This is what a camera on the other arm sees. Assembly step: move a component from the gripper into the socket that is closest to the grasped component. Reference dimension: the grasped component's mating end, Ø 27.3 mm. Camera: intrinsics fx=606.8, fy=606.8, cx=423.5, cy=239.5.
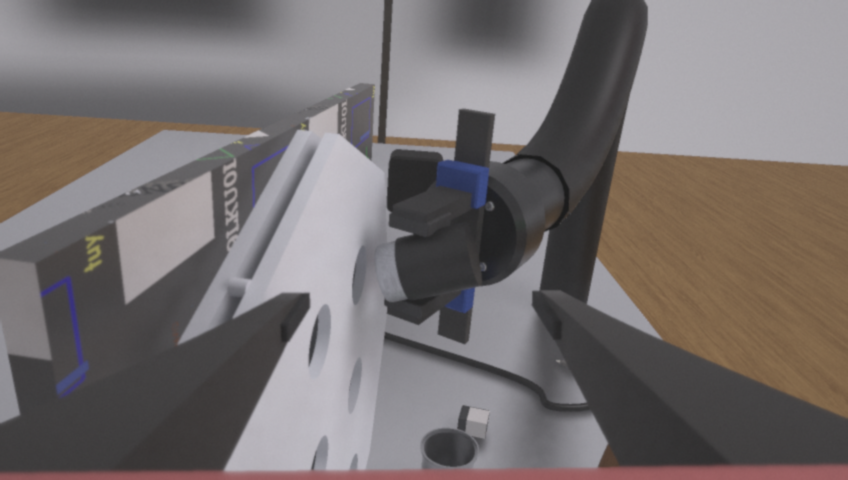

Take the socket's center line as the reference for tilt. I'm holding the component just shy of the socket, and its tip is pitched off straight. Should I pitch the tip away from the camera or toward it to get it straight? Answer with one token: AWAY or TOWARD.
TOWARD
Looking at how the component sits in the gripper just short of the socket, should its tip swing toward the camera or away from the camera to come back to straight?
Its tip should swing 8° toward the camera.
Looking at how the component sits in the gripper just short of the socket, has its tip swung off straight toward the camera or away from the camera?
Its tip has swung 8° away from the camera.
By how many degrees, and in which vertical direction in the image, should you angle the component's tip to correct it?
19° up
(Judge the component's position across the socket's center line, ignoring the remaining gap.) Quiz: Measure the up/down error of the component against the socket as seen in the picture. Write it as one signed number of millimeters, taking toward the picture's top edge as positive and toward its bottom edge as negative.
+2.2 mm
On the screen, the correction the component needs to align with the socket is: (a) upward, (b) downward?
(b) downward
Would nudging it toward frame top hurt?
Yes
